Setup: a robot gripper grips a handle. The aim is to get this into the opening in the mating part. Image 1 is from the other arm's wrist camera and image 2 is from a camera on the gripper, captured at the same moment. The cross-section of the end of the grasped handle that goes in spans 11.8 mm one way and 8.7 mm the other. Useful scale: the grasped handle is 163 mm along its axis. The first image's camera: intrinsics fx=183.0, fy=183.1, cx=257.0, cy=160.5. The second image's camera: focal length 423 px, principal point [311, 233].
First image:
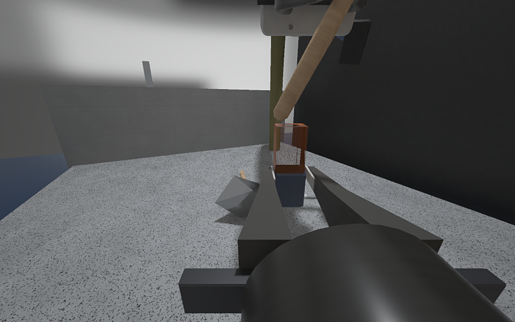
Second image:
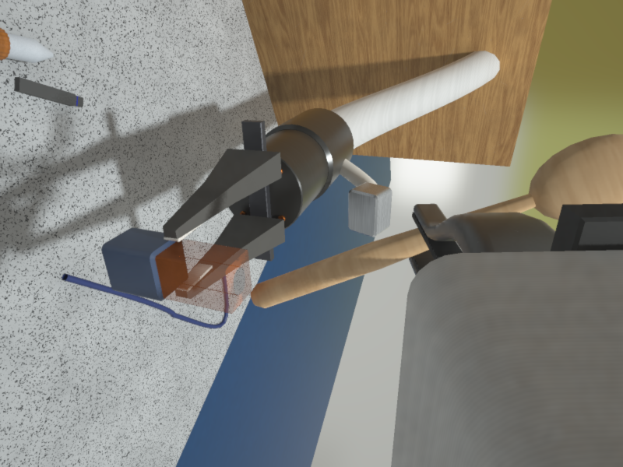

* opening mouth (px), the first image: [290, 125]
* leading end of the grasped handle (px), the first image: [278, 118]
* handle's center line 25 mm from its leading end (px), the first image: [295, 86]
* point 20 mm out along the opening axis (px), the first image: [292, 97]
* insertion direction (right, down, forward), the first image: [0.00, 0.95, 0.32]
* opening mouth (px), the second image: [239, 281]
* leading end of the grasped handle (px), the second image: [254, 298]
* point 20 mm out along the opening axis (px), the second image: [280, 289]
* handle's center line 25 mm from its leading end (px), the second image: [301, 281]
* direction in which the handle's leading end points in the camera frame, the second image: [-0.88, 0.35, 0.33]
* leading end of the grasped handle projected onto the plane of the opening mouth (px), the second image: [244, 296]
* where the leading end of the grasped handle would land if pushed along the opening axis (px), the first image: [277, 125]
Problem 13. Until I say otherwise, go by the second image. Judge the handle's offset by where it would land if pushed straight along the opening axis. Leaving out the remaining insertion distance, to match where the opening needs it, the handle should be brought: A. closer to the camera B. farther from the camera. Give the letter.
A
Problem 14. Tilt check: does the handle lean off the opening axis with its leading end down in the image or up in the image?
down
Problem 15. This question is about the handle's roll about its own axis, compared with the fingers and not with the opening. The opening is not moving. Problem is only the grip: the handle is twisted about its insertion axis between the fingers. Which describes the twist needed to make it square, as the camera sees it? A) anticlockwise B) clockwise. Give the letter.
A
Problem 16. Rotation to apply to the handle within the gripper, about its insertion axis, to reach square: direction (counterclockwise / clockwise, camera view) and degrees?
counterclockwise, 20°
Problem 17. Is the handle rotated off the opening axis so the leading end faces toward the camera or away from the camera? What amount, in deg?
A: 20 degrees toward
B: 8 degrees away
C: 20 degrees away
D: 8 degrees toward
B
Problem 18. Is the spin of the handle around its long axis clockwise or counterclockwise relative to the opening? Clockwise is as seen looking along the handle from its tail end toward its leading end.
clockwise
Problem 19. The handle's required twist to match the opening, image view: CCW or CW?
CCW
